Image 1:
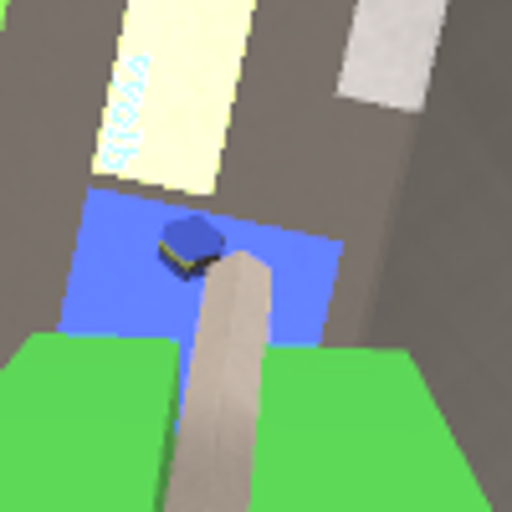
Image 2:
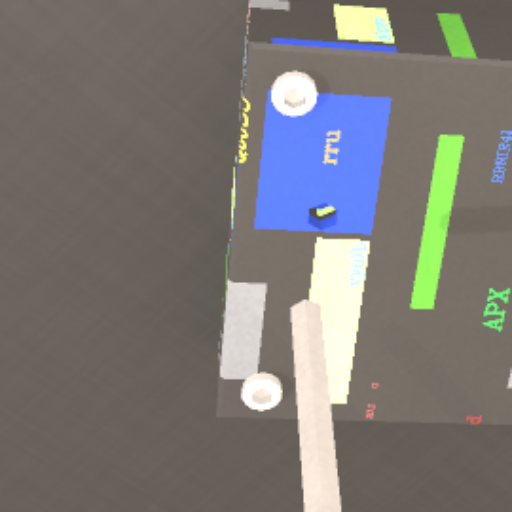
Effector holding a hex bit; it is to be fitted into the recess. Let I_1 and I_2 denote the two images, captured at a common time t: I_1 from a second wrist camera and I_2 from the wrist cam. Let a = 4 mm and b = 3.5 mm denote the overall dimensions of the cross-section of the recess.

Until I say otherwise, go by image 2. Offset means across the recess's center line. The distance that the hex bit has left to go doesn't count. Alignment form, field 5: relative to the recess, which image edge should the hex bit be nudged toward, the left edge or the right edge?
Right edge
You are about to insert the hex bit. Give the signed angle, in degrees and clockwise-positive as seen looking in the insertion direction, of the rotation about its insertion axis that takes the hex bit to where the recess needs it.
+9.9°
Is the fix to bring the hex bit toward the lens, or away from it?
Toward the lens, 2.0 mm.
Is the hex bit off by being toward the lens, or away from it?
Away from the lens, 2.0 mm.
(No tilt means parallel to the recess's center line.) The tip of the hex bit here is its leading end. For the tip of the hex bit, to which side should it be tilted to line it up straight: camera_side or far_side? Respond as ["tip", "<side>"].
["tip", "far_side"]
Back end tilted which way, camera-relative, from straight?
Away from the camera.
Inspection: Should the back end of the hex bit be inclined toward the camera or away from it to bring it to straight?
The back end should be inclined 2.1° toward the camera.
